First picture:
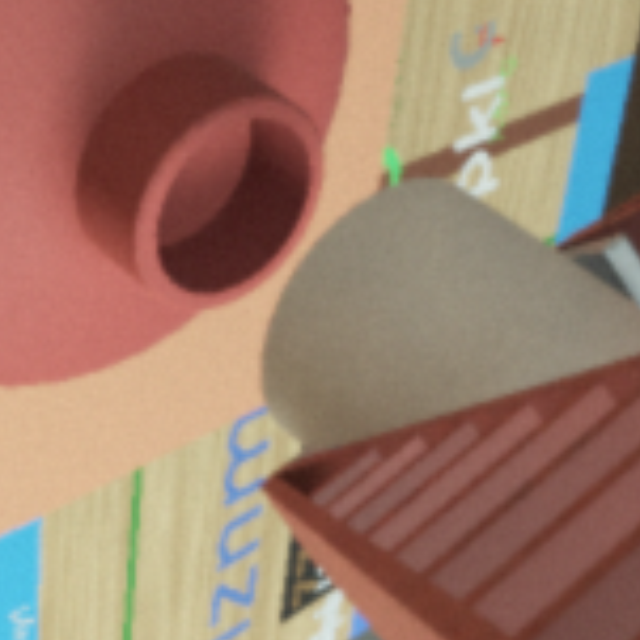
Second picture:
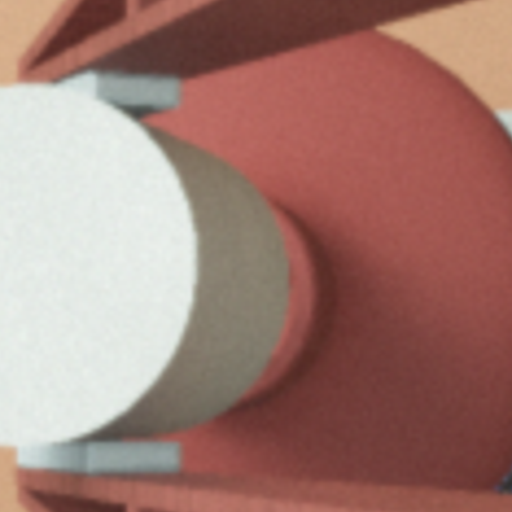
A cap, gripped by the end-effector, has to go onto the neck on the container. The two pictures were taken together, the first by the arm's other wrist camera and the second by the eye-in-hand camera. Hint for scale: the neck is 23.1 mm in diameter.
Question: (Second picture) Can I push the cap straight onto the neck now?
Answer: Yes. It's lined up and straight, so guide it straight on.
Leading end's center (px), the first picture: (375, 311)
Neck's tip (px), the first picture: (235, 208)
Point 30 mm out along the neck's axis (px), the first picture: (444, 364)
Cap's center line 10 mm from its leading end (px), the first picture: (449, 367)
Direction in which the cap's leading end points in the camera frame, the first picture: [-0.67, -0.54, 0.51]
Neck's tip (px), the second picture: (204, 296)
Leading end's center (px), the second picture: (143, 287)
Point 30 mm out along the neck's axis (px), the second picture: (113, 278)
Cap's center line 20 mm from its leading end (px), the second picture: (70, 274)
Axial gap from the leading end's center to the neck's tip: 20.4 mm
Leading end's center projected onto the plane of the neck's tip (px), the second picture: (202, 298)
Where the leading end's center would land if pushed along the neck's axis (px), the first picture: (237, 209)
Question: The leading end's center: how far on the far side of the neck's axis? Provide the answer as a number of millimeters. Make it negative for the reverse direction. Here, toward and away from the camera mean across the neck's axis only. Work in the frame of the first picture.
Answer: +0.3
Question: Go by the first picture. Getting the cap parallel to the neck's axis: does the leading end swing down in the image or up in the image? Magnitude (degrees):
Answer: 0 degrees
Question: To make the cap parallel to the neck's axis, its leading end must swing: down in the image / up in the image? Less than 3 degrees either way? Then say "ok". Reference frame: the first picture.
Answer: ok
